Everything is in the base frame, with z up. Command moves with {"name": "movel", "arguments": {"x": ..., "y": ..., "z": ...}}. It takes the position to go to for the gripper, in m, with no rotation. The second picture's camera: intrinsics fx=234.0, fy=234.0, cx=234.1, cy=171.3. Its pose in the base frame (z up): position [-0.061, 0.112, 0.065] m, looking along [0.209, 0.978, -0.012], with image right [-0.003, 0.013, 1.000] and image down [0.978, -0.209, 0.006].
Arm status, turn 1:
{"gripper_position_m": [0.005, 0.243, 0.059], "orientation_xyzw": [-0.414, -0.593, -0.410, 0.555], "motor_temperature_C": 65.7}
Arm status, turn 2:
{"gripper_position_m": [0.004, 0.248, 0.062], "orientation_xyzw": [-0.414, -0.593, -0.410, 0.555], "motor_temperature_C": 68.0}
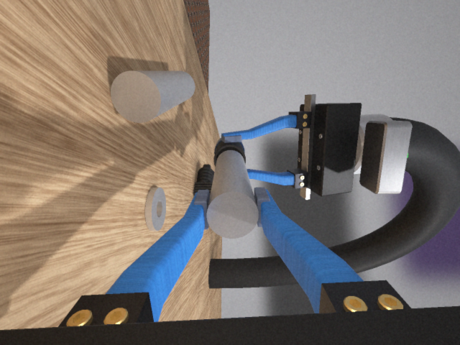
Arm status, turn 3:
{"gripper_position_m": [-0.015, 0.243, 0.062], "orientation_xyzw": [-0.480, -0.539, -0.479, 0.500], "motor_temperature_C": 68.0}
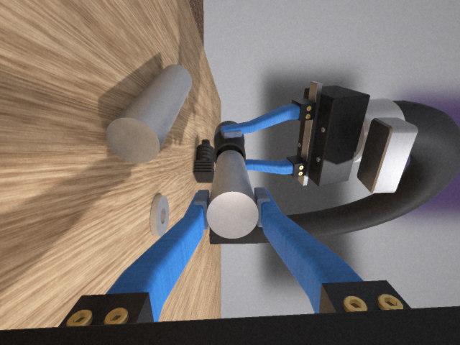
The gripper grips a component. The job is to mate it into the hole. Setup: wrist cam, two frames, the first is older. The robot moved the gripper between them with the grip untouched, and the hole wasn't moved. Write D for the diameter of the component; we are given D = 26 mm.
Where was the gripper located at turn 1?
[0.005, 0.243, 0.059]
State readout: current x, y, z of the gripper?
[-0.015, 0.243, 0.062]
